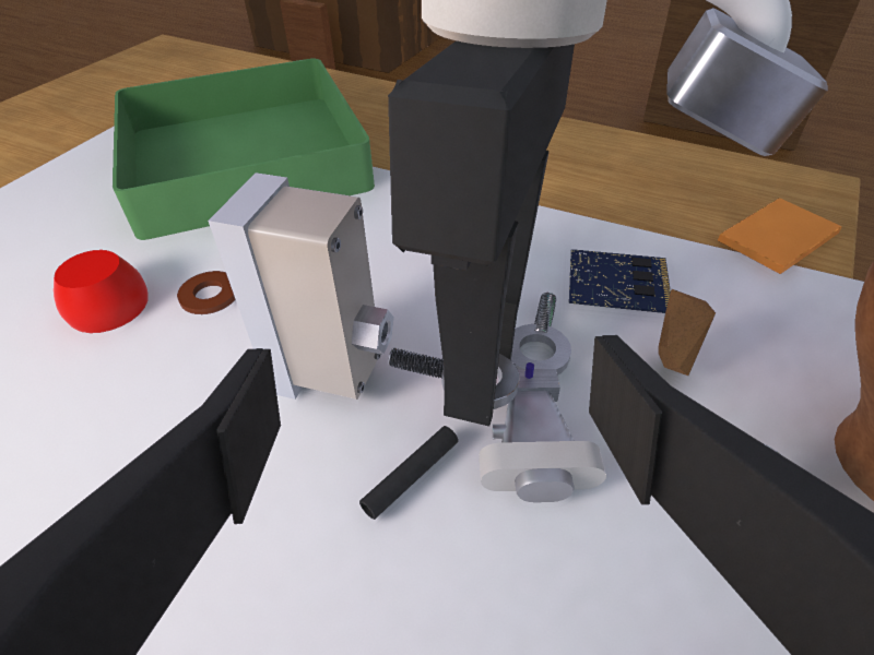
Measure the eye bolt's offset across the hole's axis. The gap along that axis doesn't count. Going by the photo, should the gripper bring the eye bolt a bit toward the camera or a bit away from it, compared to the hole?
A bit toward the camera, 8.8 mm.
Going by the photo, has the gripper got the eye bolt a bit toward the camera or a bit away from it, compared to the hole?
A bit away from the camera, 8.8 mm.
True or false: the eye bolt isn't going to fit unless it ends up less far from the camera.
True
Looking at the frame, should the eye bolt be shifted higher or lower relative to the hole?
Higher
